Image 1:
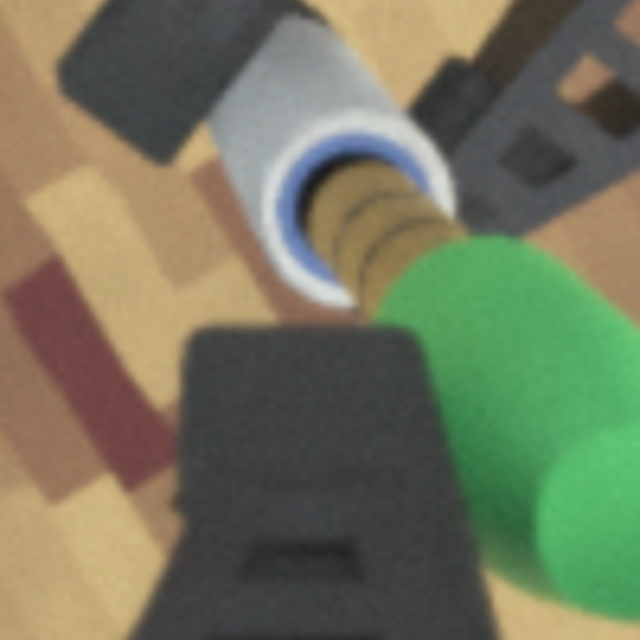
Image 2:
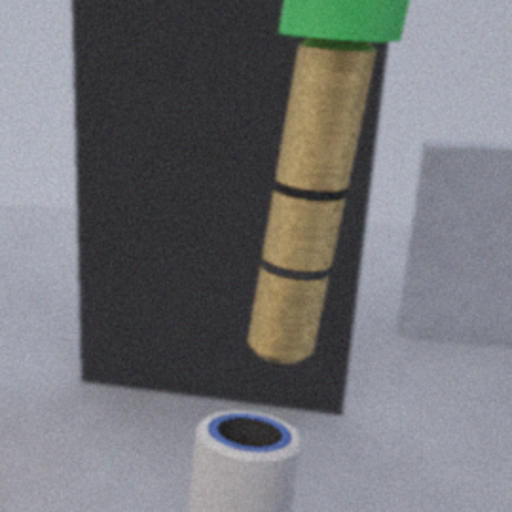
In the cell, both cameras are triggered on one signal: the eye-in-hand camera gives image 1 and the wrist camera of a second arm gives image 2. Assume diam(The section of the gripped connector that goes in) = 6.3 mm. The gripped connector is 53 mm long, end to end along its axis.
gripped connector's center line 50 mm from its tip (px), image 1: [610, 497]
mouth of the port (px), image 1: [355, 210]
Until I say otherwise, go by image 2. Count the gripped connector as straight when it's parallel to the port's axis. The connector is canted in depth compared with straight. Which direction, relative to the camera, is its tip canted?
Away from the camera
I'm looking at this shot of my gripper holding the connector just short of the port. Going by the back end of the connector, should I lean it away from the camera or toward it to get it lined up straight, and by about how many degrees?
Away from the camera, 2°
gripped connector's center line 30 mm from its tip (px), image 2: [339, 35]
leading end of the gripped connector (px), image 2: [278, 353]
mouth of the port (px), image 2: [249, 432]
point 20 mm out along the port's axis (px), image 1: [418, 310]
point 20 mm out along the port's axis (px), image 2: [272, 250]
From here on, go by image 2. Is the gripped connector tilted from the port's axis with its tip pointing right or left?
left
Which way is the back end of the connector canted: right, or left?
It's canted right.
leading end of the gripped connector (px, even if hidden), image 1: [368, 221]
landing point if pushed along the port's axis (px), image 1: [341, 179]
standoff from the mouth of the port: 9 mm
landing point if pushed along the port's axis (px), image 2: [267, 436]
